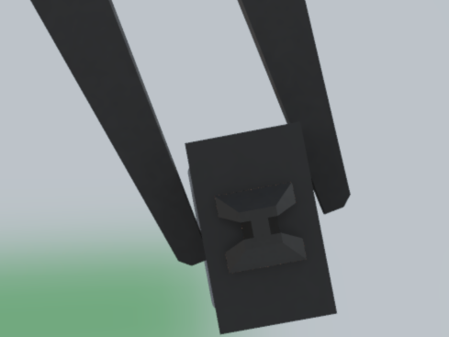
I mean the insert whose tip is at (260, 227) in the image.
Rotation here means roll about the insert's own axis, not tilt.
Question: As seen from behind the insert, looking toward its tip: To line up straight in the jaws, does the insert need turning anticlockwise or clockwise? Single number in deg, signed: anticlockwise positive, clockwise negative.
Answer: -11
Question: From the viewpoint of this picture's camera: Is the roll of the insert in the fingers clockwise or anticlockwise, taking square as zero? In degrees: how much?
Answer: 11° clockwise
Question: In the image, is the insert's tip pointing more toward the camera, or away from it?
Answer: Toward
